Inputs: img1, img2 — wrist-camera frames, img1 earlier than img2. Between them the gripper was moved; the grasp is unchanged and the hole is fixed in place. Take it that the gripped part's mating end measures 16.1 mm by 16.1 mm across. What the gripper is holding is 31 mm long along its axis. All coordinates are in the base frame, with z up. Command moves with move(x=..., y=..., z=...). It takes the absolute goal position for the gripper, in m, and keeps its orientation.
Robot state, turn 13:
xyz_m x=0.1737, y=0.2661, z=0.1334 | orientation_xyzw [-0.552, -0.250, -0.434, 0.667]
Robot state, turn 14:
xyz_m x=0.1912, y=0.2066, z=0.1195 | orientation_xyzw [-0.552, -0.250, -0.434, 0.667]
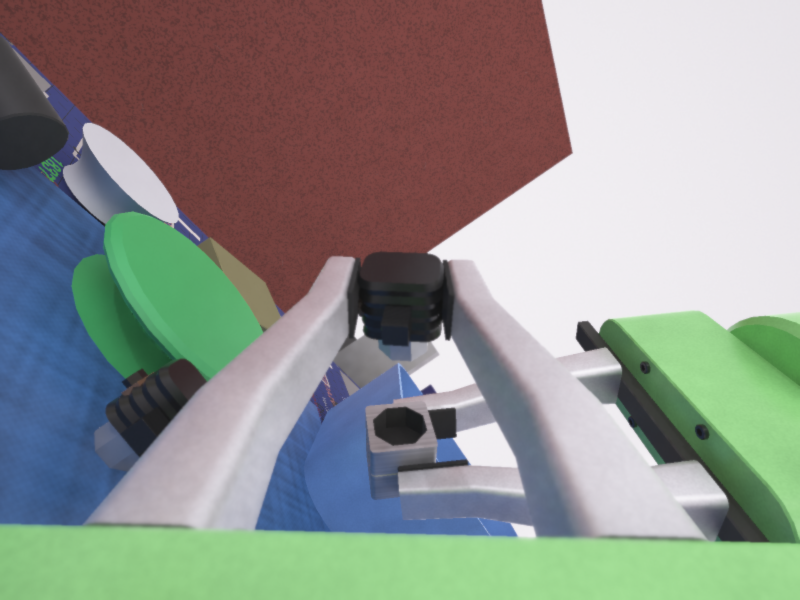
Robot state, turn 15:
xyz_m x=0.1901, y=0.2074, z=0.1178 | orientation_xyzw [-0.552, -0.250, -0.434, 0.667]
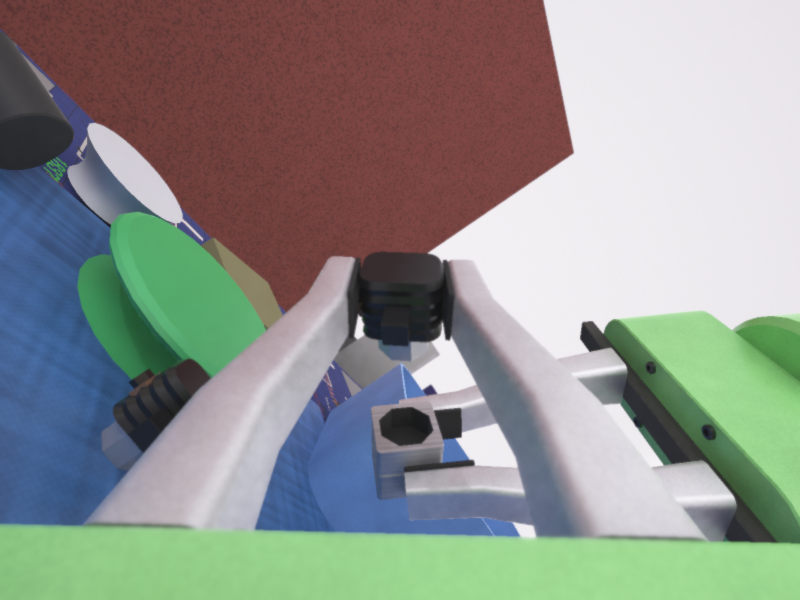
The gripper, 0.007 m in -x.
move(x=0.1831, y=0.2074, z=0.1178)
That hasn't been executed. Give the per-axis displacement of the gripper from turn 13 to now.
x=0.0164, y=-0.0587, z=-0.0156
